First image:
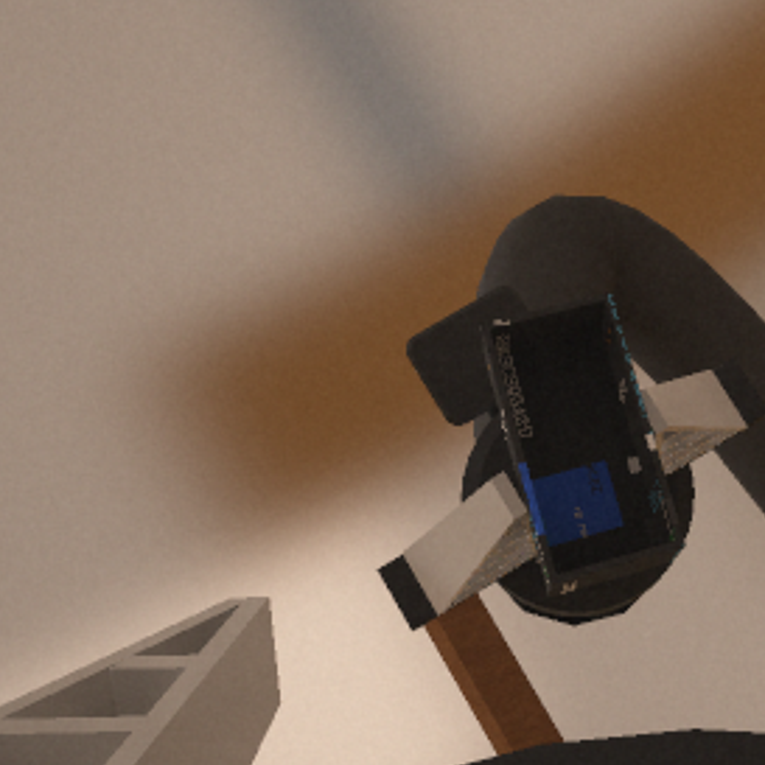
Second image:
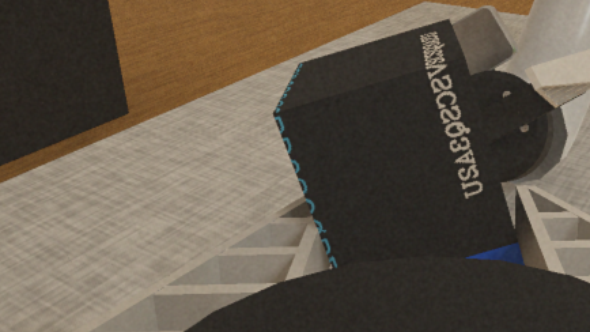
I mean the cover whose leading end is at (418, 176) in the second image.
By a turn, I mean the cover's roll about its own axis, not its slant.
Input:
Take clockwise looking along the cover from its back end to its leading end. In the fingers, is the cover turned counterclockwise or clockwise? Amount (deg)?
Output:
16° counterclockwise
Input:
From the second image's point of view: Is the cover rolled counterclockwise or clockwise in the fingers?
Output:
Counterclockwise
